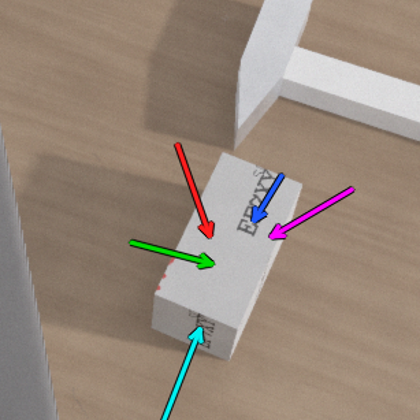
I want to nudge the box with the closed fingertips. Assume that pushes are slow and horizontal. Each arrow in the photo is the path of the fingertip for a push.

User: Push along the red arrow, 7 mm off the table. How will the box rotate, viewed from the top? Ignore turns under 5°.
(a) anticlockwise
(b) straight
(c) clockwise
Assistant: c
